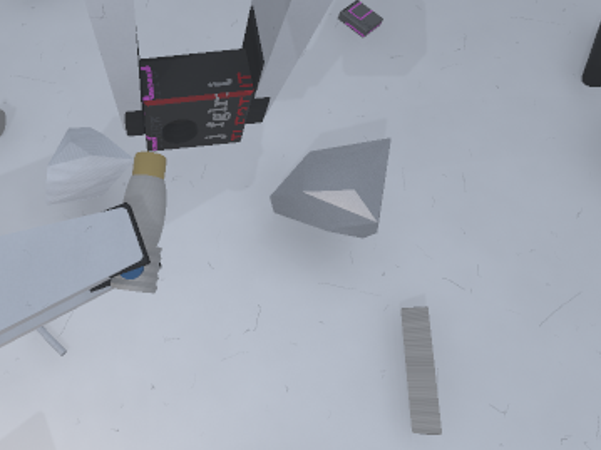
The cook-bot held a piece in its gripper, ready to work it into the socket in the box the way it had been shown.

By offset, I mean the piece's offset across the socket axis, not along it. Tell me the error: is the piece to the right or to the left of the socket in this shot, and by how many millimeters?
To the left, 10.2 millimeters
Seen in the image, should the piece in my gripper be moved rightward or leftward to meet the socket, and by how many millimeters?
Rightward, 10.2 mm
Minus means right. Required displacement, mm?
-10.2 mm
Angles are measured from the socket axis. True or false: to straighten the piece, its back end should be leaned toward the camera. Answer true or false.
true
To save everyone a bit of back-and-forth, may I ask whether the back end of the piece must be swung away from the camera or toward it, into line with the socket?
Toward
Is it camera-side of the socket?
No.
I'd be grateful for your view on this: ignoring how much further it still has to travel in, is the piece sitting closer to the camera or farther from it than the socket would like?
farther
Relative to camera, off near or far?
Far
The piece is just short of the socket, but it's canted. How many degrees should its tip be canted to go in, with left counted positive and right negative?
+15°
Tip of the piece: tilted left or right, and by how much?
Right by 15°
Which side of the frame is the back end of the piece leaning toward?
Left
